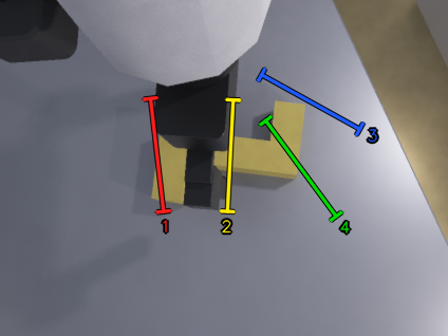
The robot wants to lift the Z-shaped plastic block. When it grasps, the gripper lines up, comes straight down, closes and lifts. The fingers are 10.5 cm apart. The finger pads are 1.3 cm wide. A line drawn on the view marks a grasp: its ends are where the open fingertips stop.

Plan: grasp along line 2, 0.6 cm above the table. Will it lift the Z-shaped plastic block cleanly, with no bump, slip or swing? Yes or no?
Yes
